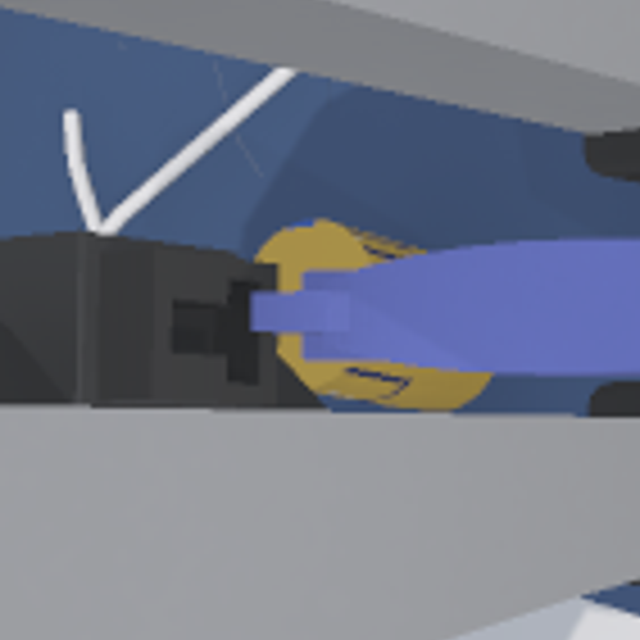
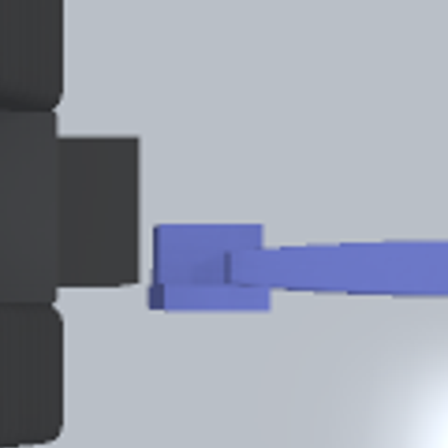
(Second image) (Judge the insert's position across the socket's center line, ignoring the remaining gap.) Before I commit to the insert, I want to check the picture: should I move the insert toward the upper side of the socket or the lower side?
Move it toward the upper side in the picture.

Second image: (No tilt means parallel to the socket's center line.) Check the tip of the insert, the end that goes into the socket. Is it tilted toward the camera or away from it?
Away from it

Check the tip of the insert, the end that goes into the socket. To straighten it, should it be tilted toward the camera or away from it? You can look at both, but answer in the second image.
Toward the camera

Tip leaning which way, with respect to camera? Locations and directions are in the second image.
Away from the camera.

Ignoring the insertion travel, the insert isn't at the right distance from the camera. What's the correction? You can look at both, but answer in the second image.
Bring it closer to the camera.

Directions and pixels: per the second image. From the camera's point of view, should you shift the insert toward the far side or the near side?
The near side
